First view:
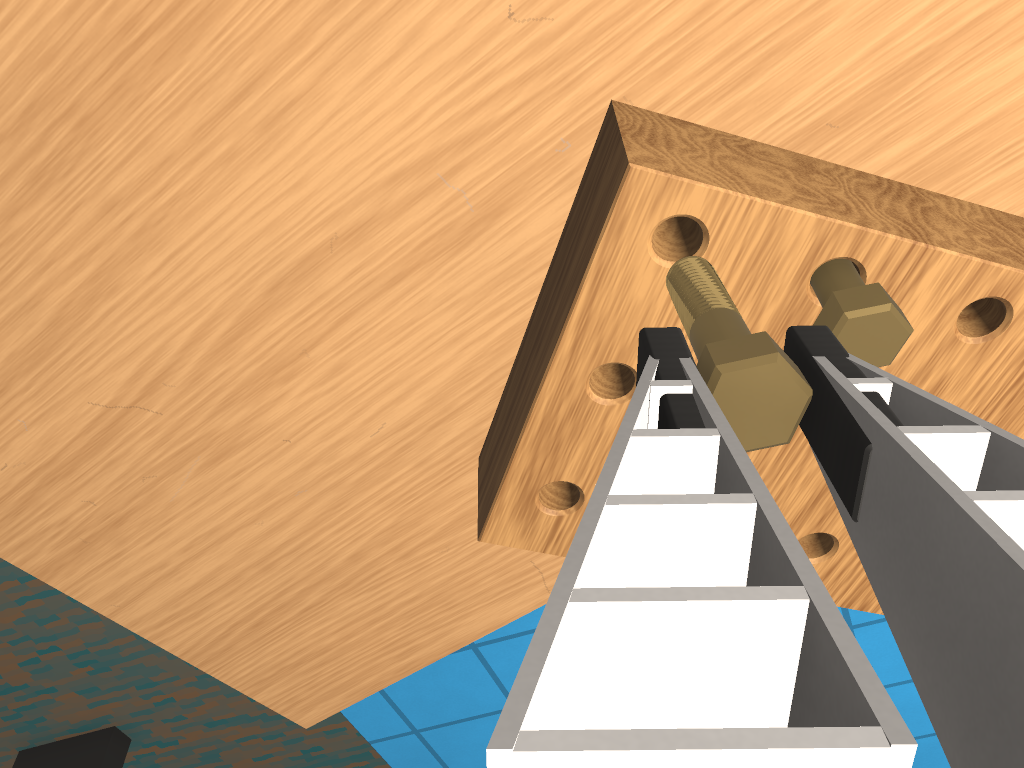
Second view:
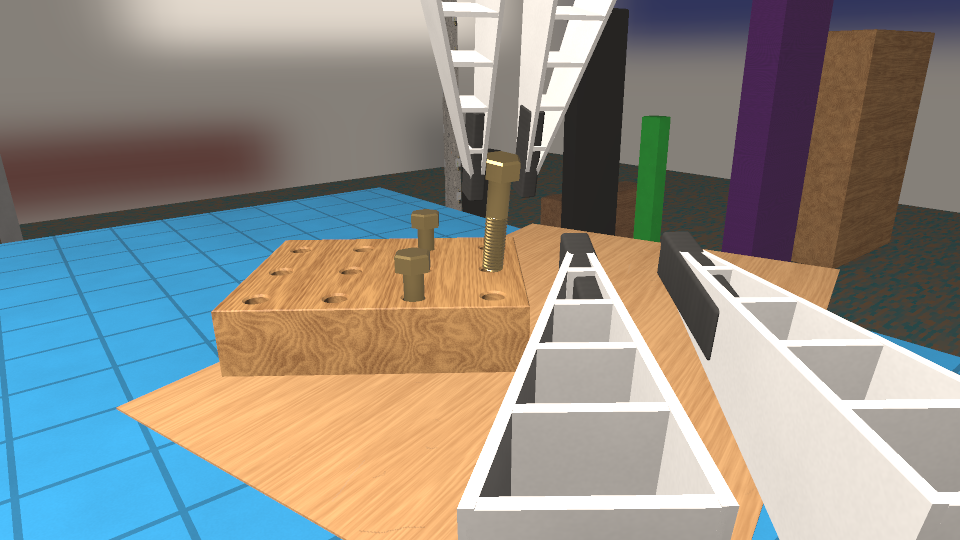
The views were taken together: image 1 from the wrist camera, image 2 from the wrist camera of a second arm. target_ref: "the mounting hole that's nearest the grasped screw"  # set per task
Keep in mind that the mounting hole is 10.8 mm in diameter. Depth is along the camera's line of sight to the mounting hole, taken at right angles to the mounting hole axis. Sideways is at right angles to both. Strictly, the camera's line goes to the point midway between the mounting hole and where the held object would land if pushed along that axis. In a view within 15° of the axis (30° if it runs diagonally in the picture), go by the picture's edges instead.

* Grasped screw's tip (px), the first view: (690, 278)
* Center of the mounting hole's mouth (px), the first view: (678, 242)
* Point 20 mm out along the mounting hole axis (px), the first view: (695, 294)
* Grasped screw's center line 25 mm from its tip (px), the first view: (715, 329)
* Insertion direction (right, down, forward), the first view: [-0.02, -0.62, 0.78]
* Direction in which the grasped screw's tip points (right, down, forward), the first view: [0.00, -0.46, 0.89]
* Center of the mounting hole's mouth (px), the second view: (493, 295)
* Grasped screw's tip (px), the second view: (492, 267)
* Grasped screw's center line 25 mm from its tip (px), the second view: (496, 218)
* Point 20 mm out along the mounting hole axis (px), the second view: (492, 255)
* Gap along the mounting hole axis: 1.4 cm
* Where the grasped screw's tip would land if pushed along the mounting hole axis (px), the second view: (492, 295)
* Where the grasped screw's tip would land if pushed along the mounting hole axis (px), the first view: (678, 242)
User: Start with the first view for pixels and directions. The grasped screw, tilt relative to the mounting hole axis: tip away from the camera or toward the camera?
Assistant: Away
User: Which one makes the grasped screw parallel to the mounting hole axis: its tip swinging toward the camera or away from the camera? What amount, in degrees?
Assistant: Toward, 11°
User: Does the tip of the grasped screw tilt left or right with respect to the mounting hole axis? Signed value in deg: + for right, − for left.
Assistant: -3
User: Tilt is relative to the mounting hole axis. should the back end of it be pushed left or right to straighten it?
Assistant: left
